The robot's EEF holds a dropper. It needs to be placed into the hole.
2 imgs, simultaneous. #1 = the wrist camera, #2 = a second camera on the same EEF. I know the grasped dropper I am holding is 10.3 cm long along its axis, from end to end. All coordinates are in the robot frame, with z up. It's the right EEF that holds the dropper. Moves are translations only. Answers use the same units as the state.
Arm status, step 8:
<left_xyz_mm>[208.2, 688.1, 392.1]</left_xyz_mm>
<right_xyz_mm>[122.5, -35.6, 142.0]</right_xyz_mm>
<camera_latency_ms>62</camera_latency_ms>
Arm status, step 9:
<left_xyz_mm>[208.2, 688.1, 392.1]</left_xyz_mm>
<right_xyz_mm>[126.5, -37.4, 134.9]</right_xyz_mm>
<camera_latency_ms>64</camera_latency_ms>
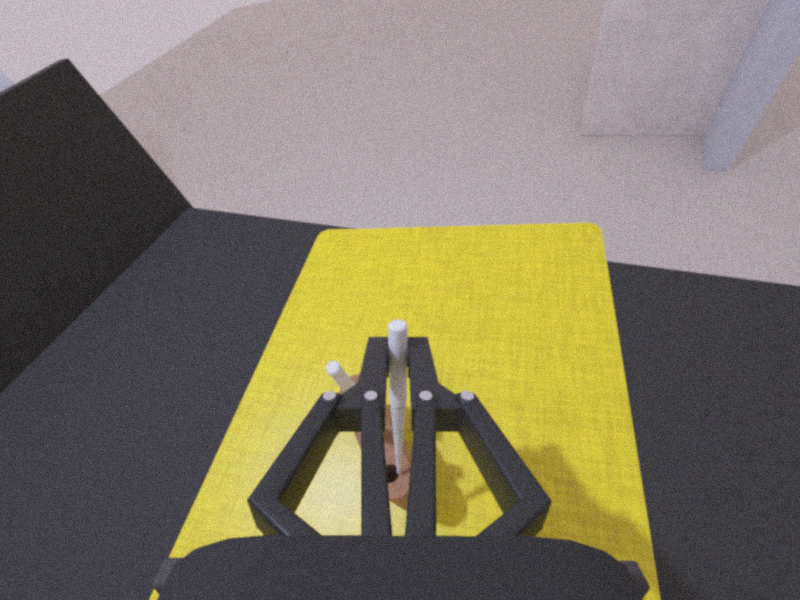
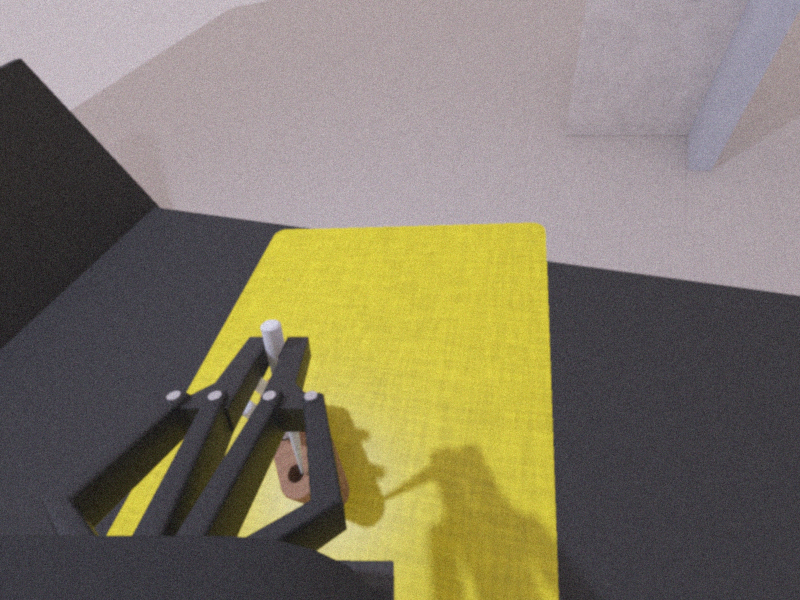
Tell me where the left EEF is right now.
[208.2, 688.1, 392.1]

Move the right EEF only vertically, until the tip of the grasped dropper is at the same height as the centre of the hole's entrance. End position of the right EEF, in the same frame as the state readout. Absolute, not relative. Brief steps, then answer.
Now at [126.5, -37.4, 134.9]
Move by [0.0, 0.0, -3.2]
x: 126.5 + 0.0 = 126.5
y: -37.4 + 0.0 = -37.4
z: 134.9 - 3.2 = 131.7
So: [126.5, -37.4, 131.7]
